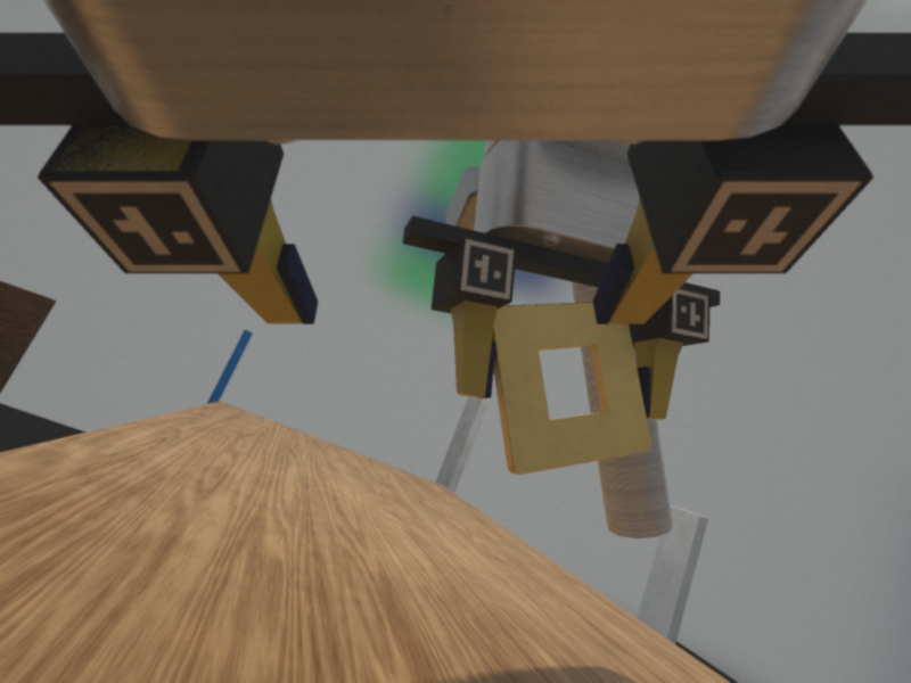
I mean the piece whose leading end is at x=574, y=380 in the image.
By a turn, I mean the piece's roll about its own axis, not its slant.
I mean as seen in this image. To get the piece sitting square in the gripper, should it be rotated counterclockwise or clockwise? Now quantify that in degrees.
13° clockwise
